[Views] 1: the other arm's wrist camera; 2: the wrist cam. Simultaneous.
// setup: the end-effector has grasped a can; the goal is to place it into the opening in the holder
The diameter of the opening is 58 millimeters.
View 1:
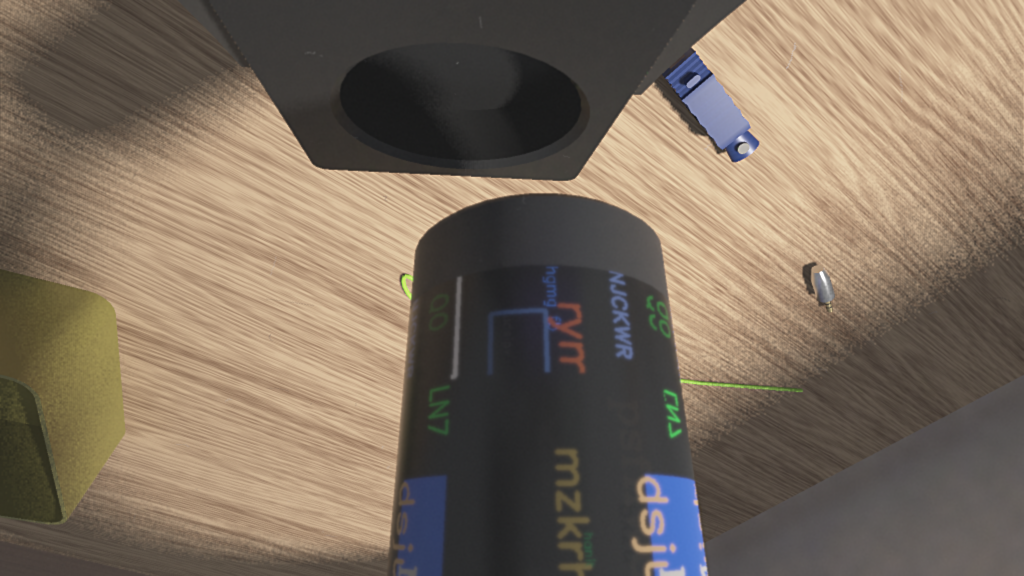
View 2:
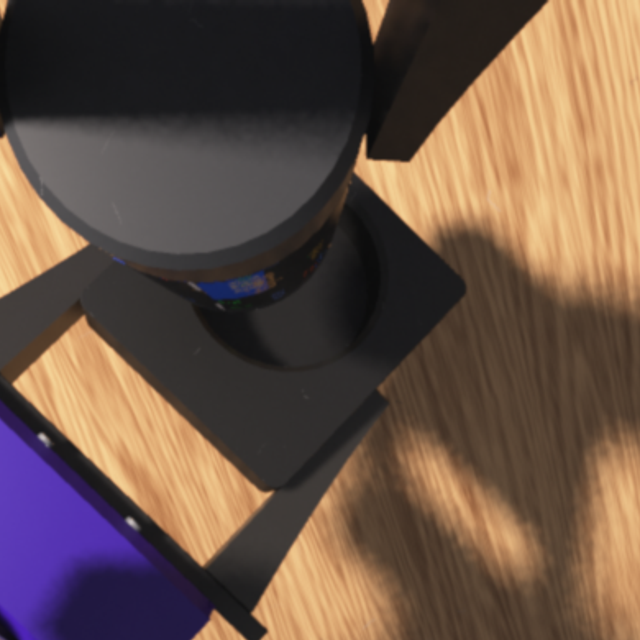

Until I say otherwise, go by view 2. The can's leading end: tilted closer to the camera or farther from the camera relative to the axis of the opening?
farther
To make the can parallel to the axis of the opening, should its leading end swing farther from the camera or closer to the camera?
closer
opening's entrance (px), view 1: (462, 121)
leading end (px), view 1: (536, 257)
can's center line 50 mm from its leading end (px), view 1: (543, 506)
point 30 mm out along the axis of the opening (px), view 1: (460, 239)
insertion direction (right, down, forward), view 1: [0.00, -0.99, 0.16]
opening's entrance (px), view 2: (287, 269)
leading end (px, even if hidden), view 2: (234, 208)
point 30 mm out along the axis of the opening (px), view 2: (305, 232)
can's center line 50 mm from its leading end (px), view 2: (216, 161)
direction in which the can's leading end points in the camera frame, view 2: [0.03, -0.13, 0.99]
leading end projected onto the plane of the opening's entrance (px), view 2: (222, 256)
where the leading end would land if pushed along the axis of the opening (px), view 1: (536, 102)
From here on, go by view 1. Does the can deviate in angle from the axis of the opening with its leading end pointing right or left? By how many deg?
0 degrees
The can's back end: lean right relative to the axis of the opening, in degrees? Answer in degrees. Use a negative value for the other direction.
0
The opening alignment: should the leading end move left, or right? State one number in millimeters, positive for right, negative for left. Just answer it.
-17
